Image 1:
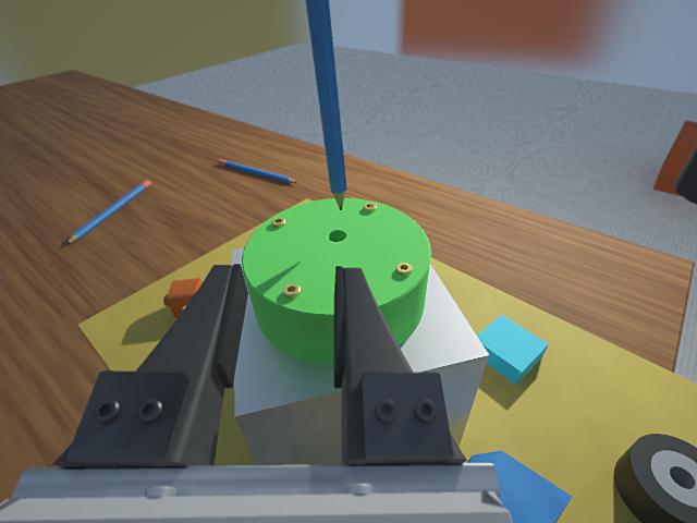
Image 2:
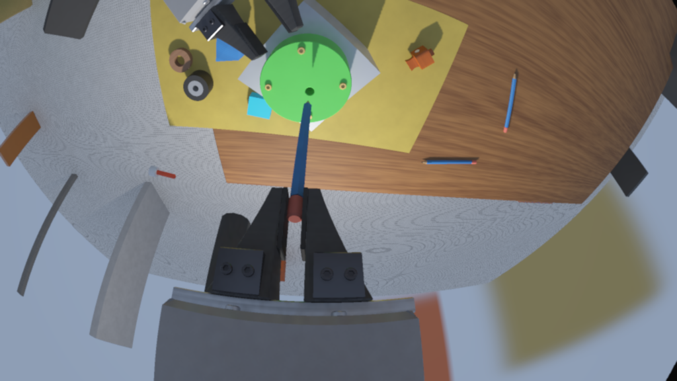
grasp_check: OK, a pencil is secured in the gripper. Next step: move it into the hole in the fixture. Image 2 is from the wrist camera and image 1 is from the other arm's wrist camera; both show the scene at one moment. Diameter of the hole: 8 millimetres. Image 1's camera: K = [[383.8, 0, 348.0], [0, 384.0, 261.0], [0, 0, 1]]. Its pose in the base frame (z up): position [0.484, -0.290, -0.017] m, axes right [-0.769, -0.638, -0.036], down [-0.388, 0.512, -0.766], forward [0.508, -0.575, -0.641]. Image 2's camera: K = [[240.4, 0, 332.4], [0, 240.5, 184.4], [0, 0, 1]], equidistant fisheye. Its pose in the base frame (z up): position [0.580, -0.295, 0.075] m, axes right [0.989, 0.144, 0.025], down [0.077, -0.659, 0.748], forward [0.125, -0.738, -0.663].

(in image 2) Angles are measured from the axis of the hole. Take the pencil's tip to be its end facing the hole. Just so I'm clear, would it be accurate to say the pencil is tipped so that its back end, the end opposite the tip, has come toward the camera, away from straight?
Yes

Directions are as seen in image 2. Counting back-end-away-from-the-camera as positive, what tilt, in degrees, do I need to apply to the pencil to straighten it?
4 degrees

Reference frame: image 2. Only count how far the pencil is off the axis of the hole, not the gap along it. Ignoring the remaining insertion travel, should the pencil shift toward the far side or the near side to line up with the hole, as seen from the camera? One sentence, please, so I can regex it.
It should shift toward the near side.

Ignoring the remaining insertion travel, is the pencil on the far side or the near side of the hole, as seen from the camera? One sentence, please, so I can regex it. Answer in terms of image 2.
It is on the far side.
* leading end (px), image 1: (341, 210)
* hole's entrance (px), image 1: (336, 235)
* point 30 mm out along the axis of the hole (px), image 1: (332, 173)
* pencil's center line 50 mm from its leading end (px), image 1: (327, 88)
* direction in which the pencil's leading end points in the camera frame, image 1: [0.08, 0.72, 0.68]
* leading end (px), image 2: (308, 100)
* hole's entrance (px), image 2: (309, 91)
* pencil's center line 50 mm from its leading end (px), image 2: (304, 131)
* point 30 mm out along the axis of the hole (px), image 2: (307, 108)
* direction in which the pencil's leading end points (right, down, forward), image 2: [-0.03, -0.70, 0.72]
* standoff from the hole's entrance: 11.7 mm
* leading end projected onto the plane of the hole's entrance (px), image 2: (308, 94)
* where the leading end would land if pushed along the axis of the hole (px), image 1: (342, 232)

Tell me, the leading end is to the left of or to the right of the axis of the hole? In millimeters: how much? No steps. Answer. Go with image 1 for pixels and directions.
right, 2.5 mm

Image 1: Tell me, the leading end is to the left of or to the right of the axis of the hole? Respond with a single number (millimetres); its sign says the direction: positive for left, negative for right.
-2.5
